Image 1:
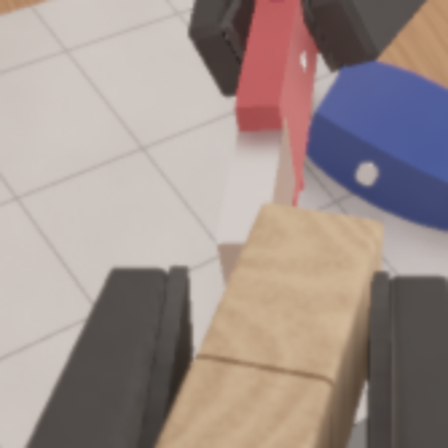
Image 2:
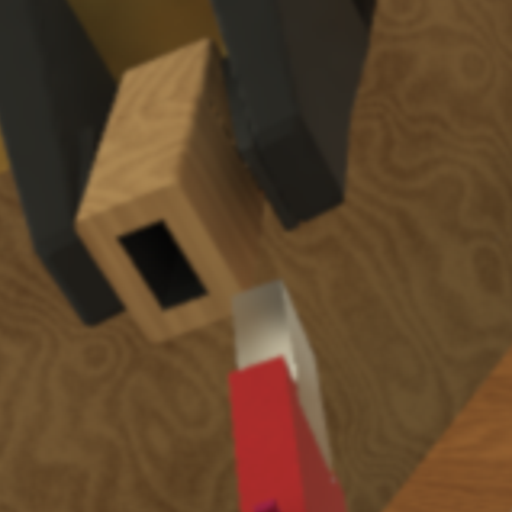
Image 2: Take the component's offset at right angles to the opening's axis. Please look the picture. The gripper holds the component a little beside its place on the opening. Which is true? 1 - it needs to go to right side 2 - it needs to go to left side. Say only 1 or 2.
2
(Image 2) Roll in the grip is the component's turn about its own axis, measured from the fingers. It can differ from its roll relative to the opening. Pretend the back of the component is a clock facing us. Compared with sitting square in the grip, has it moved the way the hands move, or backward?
It has moved backward, 19°.
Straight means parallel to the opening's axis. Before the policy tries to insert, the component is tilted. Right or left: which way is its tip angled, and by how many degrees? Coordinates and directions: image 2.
Left, 8 degrees
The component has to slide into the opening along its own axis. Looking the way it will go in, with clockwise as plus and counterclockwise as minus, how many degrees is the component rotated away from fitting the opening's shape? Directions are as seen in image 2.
+7°
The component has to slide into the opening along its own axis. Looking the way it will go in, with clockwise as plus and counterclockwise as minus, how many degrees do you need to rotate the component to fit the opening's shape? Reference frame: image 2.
-7°
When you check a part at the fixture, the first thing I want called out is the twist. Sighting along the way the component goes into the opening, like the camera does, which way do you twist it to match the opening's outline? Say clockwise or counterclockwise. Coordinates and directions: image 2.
counterclockwise
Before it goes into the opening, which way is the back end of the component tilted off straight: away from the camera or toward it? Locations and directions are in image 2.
The back end is tilted 5° toward the camera.
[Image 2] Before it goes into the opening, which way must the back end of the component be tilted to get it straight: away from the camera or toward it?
The back end must be tilted 5° away from the camera.
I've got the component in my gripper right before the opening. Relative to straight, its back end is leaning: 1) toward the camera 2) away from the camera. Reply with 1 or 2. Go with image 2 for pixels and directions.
1
